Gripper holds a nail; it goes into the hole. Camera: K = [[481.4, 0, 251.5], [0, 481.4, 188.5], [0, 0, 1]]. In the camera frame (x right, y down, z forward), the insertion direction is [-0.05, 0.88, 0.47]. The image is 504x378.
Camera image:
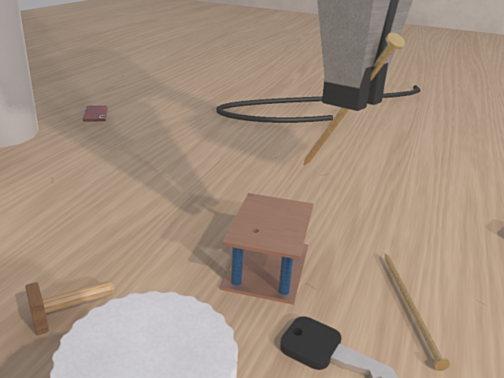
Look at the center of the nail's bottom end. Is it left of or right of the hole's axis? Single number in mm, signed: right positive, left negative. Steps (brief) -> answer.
Bottom at (303, 165), hole at (255, 230)
Gap along the axis ≈ 30.3 mm
Pushed straight in, it lands at (296, 227)
Its miss has a component of 40.8 px right
Scale that way ≈ 2.29 px/mm
Offset = 40.8 / 2.29 = 17.8 mm
So: +17.8
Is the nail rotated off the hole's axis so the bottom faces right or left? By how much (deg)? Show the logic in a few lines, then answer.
Bottom at (303, 165)
50 mm back along its center line: (363, 83)
If it were straight, that would be at (317, 40)
The difference has a component of 44.9 px right
At about 2.92 px/mm, that's 44.9 / 2.92 = 15.4 mm
Its back end leans asin(15.4 / 50) = 18° that way, so its bottom points left
So: left, 18 degrees
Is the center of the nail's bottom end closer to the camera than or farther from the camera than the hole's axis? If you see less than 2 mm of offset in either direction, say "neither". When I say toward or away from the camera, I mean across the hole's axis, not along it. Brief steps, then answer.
Bottom at (303, 165), hole at (255, 230)
Gap along the axis ≈ 30.3 mm
Pushed straight in, it lands at (296, 227)
Its miss has a component of 7.2 px farther from the camera
Scale that way ≈ 1.24 px/mm
Offset = 7.2 / 1.24 = 5.8 mm
So: farther
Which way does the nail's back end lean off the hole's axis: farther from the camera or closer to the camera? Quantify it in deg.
closer, 29 degrees
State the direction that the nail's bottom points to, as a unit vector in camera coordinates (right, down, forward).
[-0.31, 0.49, 0.81]
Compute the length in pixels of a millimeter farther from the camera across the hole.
1.3
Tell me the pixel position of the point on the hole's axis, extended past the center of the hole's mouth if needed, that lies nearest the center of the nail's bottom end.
(259, 167)
